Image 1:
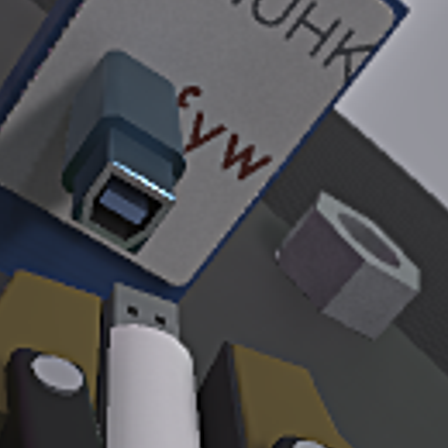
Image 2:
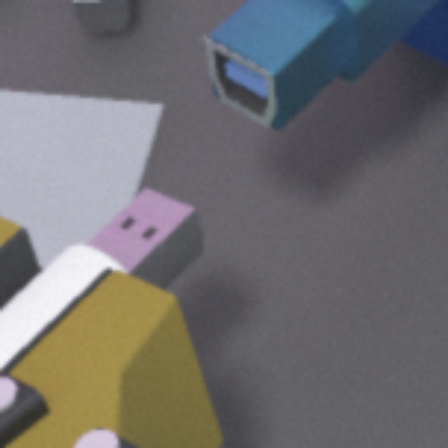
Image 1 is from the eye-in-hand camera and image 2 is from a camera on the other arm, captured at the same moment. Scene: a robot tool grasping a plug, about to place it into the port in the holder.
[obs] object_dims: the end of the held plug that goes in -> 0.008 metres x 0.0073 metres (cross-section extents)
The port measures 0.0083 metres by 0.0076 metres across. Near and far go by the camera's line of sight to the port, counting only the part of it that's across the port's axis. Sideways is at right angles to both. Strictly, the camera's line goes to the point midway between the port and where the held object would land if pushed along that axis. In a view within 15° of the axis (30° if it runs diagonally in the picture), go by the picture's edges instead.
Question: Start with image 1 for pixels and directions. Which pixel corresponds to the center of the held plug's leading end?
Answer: (135, 316)
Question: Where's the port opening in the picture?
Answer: (122, 209)
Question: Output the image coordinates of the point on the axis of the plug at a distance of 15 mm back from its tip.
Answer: (135, 384)
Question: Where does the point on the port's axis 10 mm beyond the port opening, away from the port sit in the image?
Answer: (122, 242)
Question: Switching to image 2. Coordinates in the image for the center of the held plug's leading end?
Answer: (179, 220)
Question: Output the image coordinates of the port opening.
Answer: (242, 85)
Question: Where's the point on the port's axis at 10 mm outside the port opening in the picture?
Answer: (187, 136)
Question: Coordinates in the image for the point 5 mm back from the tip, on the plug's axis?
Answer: (150, 248)
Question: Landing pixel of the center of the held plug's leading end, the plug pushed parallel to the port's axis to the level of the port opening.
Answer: (275, 128)
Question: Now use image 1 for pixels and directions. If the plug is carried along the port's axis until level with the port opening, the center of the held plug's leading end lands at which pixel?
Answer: (134, 251)
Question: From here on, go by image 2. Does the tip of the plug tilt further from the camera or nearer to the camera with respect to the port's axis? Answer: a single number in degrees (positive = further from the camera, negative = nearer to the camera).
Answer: 0
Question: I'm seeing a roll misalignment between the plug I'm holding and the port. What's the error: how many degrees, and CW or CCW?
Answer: 12° CCW
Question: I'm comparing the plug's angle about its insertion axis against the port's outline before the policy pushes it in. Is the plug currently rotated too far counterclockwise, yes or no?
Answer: Yes.
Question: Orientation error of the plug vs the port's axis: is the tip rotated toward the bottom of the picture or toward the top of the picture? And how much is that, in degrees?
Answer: 0°
